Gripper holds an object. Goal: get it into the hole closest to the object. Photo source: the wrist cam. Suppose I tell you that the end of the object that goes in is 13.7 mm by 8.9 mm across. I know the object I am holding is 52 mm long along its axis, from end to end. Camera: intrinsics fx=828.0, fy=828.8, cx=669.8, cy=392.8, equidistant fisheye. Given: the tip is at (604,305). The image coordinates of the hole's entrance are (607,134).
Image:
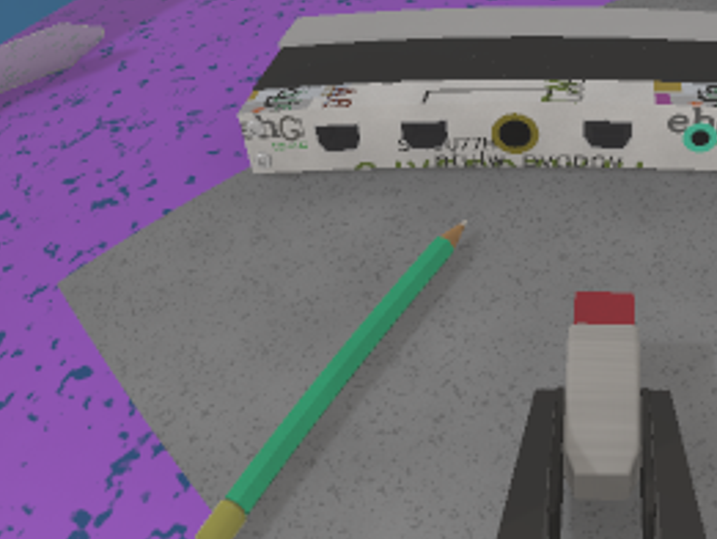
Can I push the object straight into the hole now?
Yes. It's lined up and straight, so push it straight in.

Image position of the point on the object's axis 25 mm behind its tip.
(602,383)

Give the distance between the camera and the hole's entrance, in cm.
25.9 cm

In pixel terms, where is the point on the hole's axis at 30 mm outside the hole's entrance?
(606,190)

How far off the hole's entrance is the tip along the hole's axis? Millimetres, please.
77.4 mm

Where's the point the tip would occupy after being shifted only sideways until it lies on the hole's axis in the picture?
(603,305)

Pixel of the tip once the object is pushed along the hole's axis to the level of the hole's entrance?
(608,134)
